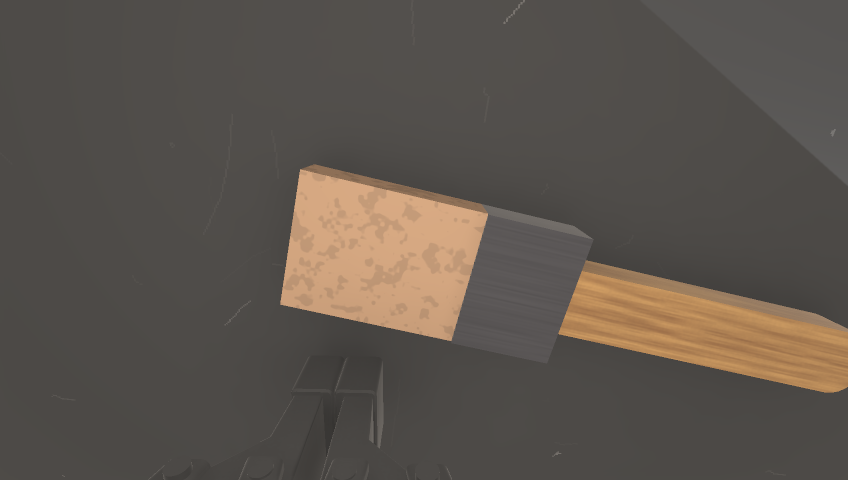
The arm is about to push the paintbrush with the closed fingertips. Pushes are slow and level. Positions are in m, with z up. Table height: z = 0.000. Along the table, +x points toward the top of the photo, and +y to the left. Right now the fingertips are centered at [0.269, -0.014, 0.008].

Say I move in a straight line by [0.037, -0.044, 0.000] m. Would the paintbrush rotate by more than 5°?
Yes.

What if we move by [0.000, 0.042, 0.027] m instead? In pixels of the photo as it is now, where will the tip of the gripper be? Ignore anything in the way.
[133, 471]

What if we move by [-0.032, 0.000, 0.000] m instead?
[352, 479]
